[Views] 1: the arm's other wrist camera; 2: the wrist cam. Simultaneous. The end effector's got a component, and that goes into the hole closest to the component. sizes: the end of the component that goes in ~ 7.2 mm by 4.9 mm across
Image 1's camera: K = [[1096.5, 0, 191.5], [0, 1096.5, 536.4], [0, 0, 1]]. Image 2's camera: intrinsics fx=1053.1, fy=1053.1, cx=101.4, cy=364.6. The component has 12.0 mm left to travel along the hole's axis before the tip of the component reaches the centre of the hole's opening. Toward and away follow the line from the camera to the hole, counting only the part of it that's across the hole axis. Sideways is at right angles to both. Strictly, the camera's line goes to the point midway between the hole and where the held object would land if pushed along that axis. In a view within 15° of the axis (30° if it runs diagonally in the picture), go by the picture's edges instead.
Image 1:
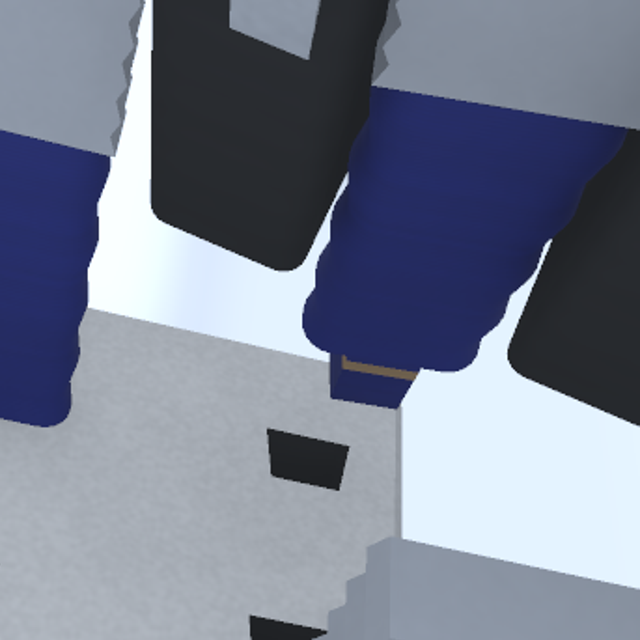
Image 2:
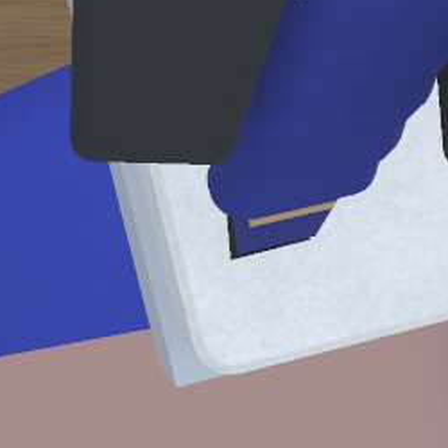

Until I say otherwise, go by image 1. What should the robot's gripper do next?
Swing the component's tail end 21° further from the camera, pivoting on its tip. Move the component 2 mm to the left. Then guide it straight in.
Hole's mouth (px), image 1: (306, 460)
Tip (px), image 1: (366, 379)
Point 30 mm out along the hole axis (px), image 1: (423, 207)
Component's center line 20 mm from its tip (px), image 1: (423, 261)
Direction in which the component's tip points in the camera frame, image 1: [-0.04, 0.26, 0.96]
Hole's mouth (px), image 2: (263, 222)
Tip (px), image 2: (267, 221)
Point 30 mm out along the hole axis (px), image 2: (336, 207)
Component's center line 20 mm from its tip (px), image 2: (322, 110)
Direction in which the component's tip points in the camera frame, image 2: [-0.04, 0.26, 0.96]
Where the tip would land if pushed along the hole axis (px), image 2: (246, 226)
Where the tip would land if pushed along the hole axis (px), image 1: (324, 464)
